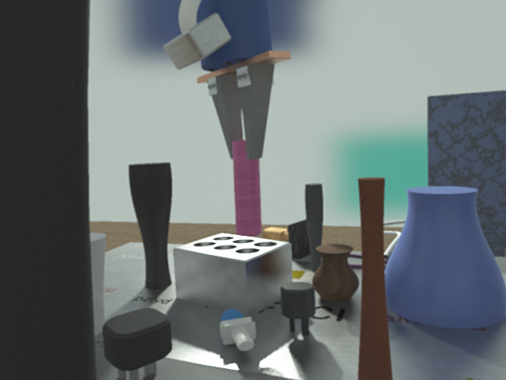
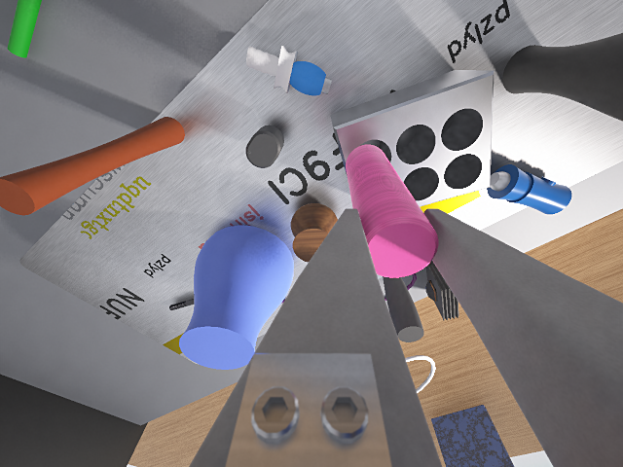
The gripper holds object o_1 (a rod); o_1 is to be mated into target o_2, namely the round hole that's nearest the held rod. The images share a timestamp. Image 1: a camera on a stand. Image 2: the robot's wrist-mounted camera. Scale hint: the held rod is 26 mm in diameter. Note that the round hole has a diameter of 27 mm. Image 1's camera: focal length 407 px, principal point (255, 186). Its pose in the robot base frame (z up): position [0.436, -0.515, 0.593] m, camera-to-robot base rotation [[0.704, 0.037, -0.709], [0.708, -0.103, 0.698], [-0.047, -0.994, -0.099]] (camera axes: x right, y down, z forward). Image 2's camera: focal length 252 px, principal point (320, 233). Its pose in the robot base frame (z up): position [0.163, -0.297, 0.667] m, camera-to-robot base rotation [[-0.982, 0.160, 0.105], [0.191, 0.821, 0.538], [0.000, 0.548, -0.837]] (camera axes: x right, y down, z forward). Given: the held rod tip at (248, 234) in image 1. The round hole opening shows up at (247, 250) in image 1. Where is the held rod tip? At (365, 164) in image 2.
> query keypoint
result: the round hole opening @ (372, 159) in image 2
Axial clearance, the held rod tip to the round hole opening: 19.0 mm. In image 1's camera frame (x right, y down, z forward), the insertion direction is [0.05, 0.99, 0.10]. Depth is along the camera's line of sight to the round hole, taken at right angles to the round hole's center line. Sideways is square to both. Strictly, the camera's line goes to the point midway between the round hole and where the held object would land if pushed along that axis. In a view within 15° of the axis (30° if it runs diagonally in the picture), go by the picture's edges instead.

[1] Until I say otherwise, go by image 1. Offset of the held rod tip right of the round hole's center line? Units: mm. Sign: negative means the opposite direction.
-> 2.4
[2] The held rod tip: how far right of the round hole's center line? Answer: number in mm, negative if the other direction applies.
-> 2.4
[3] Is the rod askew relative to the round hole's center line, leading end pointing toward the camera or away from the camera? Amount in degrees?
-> Away, 1 deg
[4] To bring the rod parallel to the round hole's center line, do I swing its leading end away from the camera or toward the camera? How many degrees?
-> Toward, 1 deg
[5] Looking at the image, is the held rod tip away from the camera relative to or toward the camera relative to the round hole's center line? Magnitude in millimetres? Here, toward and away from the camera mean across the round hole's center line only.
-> Toward, 8.0 mm
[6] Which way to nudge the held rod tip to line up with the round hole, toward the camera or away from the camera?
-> Away
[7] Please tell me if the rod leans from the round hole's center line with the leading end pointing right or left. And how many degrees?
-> Left, 1 deg
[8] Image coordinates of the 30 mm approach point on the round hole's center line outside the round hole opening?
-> (245, 221)
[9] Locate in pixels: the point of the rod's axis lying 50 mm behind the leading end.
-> (247, 184)
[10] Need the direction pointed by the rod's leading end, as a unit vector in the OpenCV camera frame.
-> [0.03, 0.99, 0.12]
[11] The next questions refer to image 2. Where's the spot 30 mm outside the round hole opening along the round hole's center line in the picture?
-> (380, 173)
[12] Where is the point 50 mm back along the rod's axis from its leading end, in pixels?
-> (378, 197)
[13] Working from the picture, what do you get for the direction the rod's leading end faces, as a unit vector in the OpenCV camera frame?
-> [0.02, -0.55, 0.84]
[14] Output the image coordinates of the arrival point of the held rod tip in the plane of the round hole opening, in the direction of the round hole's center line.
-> (361, 156)
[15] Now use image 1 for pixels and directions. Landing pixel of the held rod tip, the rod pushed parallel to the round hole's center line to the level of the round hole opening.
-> (249, 252)
